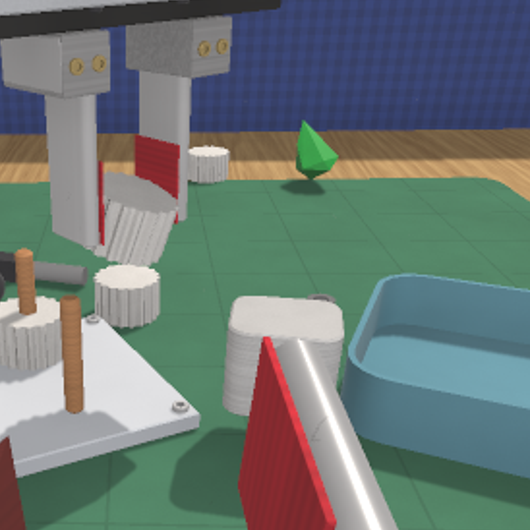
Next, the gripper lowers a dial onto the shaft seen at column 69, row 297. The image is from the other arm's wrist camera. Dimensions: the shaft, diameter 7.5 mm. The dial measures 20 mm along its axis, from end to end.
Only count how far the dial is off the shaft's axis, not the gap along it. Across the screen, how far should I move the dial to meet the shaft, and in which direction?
18 mm to the left
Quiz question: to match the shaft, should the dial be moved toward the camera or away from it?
Toward it
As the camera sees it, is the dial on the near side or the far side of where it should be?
the far side
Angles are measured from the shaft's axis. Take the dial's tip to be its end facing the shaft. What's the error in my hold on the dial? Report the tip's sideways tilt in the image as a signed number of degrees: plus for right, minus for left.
-17°
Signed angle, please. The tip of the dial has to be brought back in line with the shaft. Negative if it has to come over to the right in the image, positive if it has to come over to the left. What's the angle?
-17°
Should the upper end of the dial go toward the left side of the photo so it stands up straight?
Yes
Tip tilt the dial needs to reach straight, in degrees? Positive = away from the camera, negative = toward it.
-5°
